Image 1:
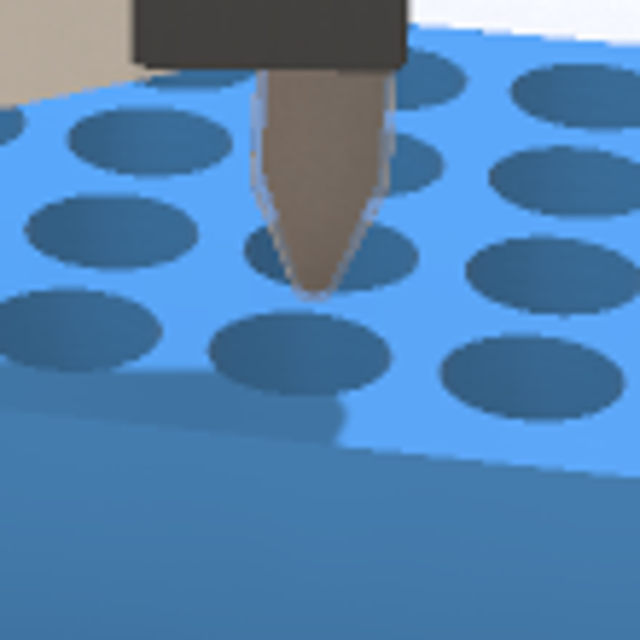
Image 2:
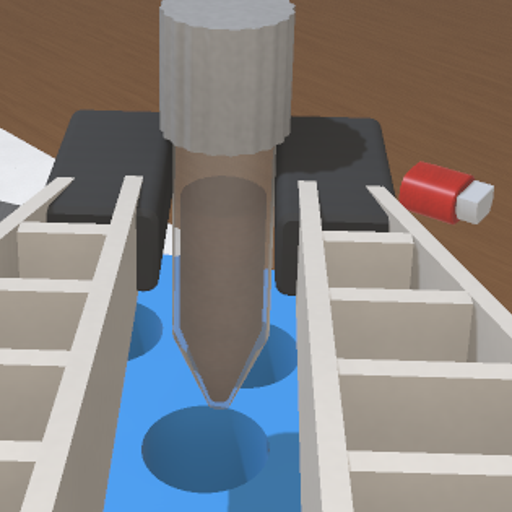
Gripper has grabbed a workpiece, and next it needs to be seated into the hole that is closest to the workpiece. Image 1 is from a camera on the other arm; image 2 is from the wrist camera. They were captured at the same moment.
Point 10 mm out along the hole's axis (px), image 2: (206, 371)
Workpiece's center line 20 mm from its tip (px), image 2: (222, 241)
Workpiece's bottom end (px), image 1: (313, 295)
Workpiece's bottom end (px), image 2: (219, 402)
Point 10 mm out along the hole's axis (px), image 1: (306, 233)

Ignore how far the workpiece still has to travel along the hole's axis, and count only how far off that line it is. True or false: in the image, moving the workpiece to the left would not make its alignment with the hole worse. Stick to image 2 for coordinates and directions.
True

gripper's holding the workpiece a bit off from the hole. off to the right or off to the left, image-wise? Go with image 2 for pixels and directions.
to the right
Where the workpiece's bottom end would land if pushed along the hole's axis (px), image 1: (309, 361)

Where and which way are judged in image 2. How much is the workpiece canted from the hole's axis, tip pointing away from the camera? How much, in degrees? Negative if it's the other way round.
0
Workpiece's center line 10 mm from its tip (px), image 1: (320, 173)
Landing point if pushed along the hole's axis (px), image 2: (218, 443)
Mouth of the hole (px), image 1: (299, 353)
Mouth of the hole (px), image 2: (205, 447)
